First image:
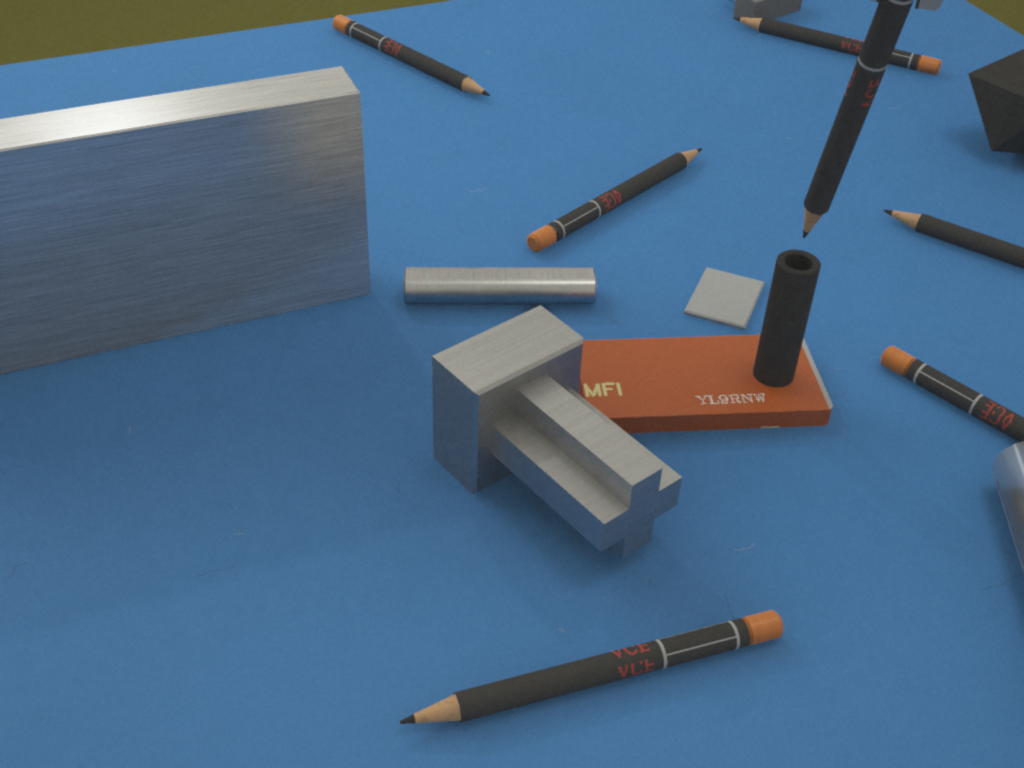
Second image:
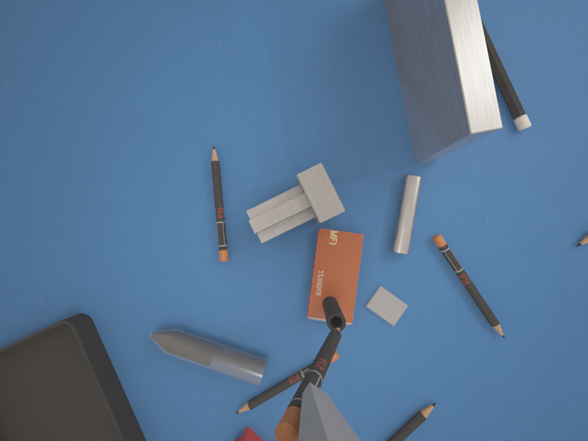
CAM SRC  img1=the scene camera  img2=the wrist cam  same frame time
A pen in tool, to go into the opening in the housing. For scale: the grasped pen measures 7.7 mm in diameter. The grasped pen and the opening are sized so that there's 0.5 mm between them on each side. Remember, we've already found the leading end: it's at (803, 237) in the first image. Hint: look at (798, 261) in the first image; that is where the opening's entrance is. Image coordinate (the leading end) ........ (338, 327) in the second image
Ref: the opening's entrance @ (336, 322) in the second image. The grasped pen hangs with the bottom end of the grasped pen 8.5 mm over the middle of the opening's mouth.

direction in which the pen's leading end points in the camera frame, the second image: [0.31, 0.06, 0.95]
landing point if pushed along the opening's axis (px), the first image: (798, 260)
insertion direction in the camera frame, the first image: [-0.03, 0.76, 0.65]
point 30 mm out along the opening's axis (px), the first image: (817, 177)
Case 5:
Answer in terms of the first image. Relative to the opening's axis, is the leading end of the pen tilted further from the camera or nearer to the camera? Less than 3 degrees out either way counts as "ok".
further
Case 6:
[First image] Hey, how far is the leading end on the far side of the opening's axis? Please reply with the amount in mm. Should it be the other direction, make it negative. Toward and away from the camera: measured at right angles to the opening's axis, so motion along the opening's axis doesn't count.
+0.6
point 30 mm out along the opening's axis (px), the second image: (342, 340)
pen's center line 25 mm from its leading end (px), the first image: (825, 181)
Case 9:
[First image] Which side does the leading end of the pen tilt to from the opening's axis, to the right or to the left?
left
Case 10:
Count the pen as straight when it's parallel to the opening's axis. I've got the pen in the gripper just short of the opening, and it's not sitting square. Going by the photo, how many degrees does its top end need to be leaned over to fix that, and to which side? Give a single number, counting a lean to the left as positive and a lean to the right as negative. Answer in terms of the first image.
6°
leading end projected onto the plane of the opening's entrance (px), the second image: (337, 323)
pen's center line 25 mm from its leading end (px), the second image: (332, 340)
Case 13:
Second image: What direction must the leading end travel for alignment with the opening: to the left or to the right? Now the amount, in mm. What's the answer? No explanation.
0.5 mm left
